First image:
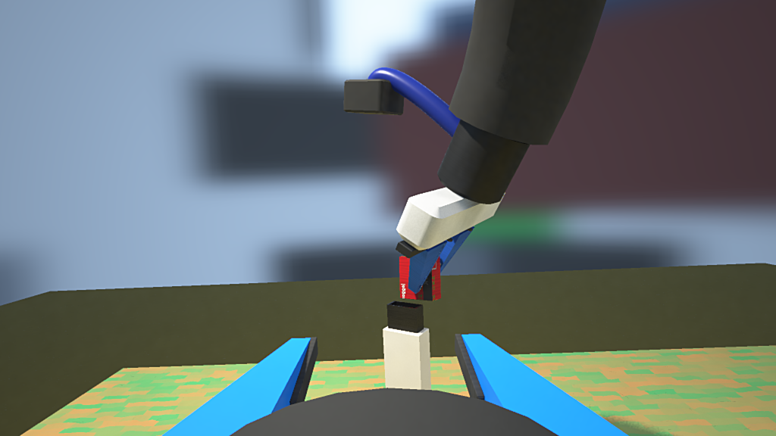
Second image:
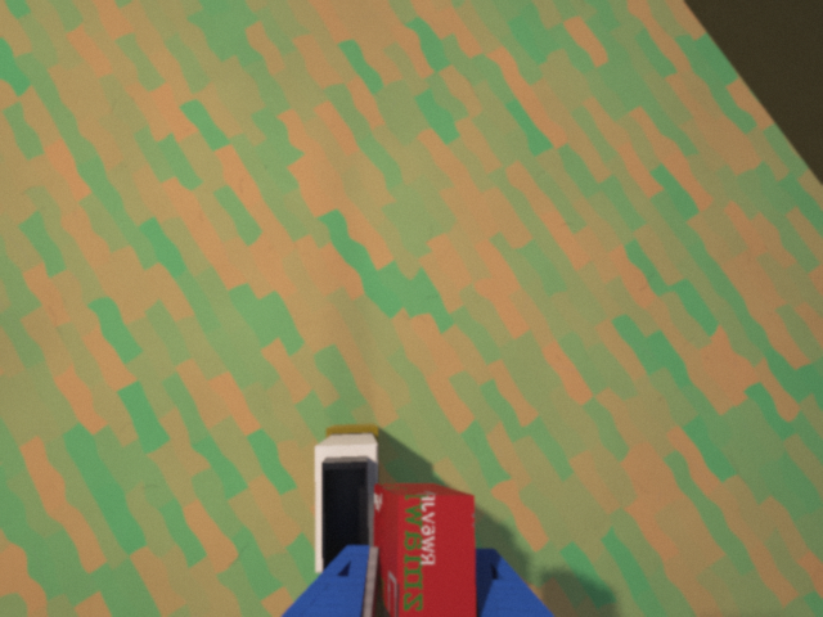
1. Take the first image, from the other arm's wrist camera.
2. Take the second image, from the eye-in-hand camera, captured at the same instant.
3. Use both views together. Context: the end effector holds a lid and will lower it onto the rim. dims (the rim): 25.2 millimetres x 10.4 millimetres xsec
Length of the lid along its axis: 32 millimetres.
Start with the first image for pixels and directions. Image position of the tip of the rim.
x=404, y=304
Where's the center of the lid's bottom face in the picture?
x=420, y=298
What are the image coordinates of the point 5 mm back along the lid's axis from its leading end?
x=420, y=291
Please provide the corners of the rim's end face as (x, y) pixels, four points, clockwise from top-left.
x=386, y=304, x=394, y=300, x=422, y=304, x=416, y=308
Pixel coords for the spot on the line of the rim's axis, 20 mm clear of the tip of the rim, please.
x=403, y=278
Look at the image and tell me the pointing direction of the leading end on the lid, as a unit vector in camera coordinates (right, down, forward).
[0.02, 1.00, -0.04]
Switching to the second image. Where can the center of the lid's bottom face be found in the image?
x=403, y=550
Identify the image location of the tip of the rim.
x=345, y=520
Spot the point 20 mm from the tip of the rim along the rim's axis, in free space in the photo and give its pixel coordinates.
x=342, y=538
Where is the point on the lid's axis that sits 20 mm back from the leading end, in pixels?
x=422, y=568
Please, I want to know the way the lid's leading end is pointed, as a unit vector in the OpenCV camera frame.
[-0.19, 0.21, 0.96]
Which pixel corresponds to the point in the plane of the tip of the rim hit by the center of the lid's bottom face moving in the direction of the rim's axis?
x=402, y=548
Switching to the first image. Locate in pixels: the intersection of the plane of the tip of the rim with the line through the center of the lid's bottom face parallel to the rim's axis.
x=420, y=301
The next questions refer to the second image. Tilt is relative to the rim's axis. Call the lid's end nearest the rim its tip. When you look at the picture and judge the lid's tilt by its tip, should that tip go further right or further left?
The tip should go further right.
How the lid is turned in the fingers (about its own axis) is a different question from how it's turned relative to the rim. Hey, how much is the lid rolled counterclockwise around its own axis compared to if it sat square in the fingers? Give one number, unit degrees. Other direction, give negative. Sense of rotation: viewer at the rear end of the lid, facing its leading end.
1
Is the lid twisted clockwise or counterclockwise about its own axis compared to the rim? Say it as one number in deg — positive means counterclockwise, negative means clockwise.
-3
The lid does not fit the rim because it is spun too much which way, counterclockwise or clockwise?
clockwise
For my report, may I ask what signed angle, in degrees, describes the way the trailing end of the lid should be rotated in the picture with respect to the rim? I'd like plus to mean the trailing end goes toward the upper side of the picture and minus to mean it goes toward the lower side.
-3°
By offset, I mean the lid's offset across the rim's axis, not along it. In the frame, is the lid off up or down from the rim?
down
